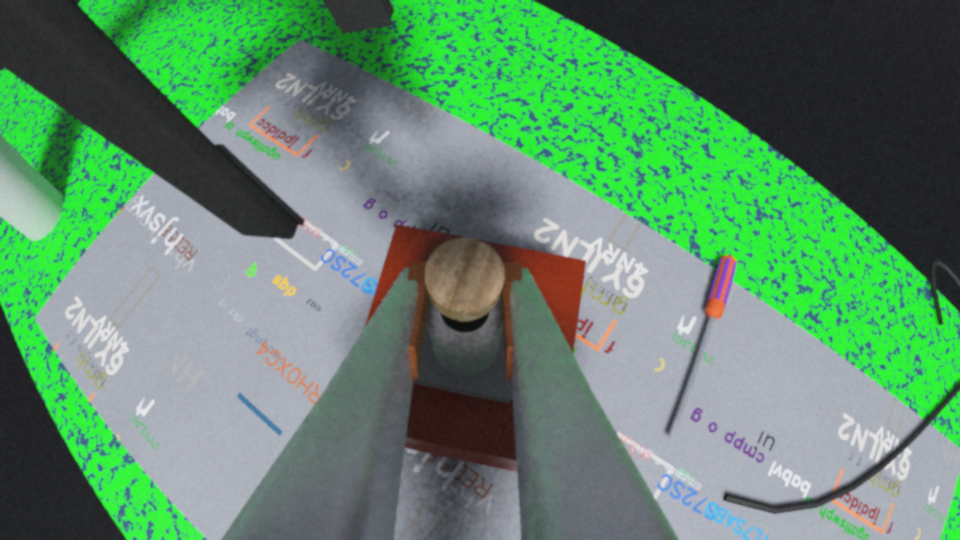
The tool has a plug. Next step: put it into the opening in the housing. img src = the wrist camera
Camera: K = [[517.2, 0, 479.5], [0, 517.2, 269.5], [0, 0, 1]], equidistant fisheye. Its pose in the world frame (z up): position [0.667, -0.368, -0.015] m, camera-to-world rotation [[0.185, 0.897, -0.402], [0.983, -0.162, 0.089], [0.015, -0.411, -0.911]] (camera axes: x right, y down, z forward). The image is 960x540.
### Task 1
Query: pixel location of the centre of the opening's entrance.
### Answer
(464, 308)

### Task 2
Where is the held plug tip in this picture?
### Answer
(464, 302)

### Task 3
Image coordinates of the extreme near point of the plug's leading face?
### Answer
(465, 321)

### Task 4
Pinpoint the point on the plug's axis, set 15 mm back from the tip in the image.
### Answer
(464, 286)

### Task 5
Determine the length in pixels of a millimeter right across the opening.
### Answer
3.2

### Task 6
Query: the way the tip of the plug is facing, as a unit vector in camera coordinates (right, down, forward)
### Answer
[-0.03, 0.36, 0.93]

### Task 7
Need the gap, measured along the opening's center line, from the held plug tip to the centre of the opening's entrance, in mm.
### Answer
2.8

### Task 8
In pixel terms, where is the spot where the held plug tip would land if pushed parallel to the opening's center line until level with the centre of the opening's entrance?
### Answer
(464, 305)

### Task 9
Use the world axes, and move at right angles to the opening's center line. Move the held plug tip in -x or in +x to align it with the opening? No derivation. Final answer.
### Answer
+x

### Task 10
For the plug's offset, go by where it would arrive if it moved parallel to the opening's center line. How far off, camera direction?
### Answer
0.9 mm too far from the camera.

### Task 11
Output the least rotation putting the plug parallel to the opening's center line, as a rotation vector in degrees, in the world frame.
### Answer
[0, -3, 0]

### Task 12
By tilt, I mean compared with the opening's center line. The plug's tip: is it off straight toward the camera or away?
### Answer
Away, by 3°.

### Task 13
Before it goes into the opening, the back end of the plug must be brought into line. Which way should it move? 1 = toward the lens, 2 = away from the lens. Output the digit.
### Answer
2

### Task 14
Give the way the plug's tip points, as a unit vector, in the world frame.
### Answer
[-0.06, 0.00, -1.00]

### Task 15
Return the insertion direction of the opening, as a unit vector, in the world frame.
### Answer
[0.00, 0.00, -1.00]

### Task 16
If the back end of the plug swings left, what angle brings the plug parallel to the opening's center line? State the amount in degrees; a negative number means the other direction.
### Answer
1

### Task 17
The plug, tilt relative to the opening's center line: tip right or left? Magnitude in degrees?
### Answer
1 degree left
